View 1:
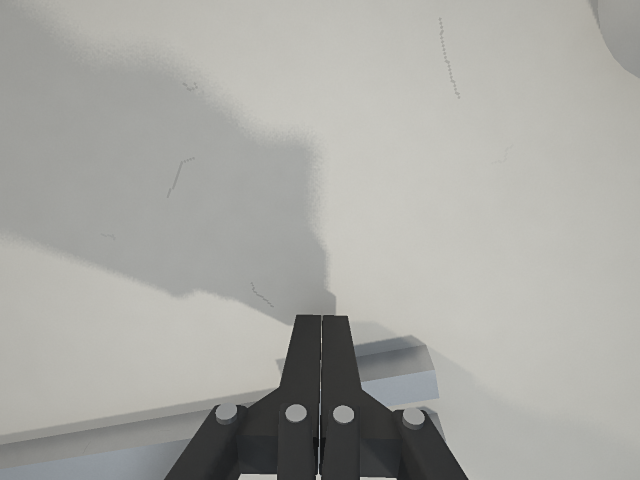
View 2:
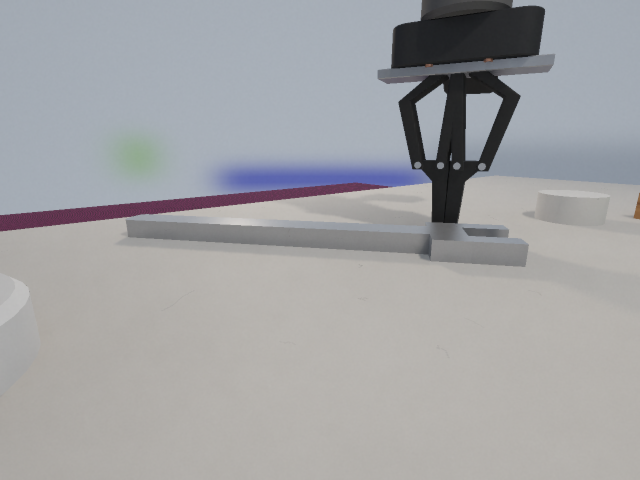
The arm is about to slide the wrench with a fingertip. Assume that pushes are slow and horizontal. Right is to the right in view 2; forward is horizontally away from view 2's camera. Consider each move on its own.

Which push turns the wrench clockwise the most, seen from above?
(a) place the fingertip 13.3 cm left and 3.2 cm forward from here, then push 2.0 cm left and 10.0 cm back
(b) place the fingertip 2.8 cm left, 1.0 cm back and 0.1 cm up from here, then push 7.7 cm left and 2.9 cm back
(b)

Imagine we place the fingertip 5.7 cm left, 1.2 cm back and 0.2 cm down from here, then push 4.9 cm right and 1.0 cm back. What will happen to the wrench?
It slides along with almost no turn.

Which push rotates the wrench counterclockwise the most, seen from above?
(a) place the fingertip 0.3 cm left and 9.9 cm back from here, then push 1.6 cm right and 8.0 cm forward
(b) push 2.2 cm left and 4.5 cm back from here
(a)
